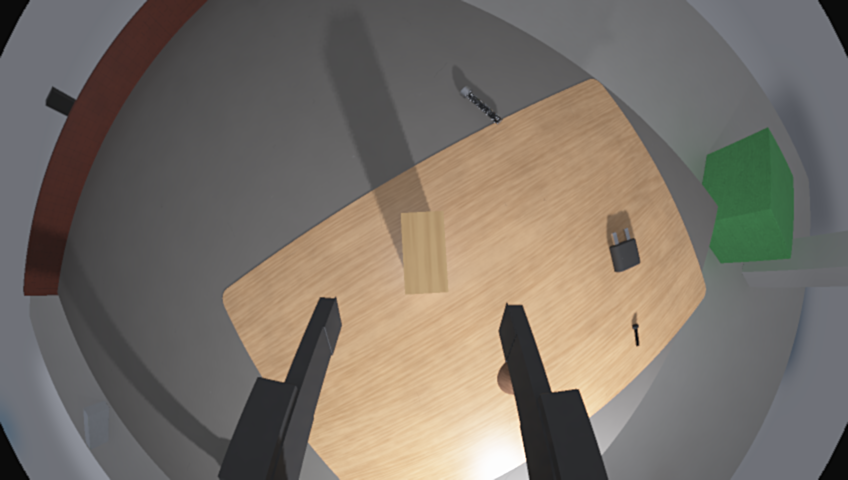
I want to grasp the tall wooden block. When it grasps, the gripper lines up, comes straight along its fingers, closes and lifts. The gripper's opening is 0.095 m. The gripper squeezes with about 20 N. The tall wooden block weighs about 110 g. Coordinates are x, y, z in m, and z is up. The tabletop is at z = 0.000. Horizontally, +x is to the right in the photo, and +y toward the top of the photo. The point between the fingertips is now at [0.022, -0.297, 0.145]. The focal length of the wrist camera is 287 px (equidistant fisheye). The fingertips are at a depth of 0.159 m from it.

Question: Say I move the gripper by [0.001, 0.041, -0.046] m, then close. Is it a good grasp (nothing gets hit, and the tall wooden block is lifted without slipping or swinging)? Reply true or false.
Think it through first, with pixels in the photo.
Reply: Open fingertips: [357, 246] and [485, 251]
Their height above the table: 0.099 m
Way in: clear.
The fingers overlap it by 0.011 m from their tips.
Width at the pads: 0.032 m
Once gripped, the pads press on it head-on.
Weight: about 110 g
Center of mass: [424, 255]
The pads can hold that.
Answer: true

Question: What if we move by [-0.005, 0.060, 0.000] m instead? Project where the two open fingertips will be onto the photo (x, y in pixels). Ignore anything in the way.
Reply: [333, 209] and [493, 215]

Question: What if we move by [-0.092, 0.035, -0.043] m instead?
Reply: [250, 253] and [360, 259]

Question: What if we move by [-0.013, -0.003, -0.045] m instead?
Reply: [340, 305] and [468, 311]

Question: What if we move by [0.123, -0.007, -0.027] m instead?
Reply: [528, 313] and [630, 307]
